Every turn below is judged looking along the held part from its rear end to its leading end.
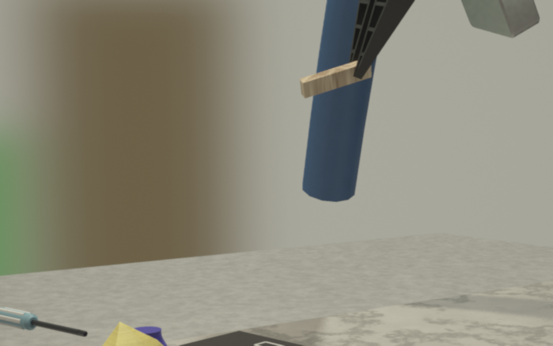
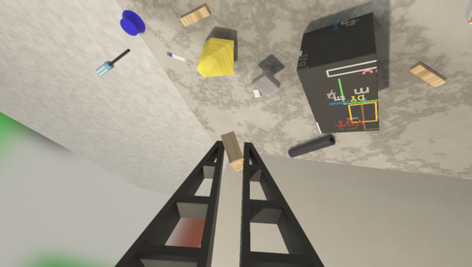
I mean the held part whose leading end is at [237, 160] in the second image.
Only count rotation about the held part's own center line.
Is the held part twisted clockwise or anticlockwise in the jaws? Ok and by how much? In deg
anticlockwise, 22°
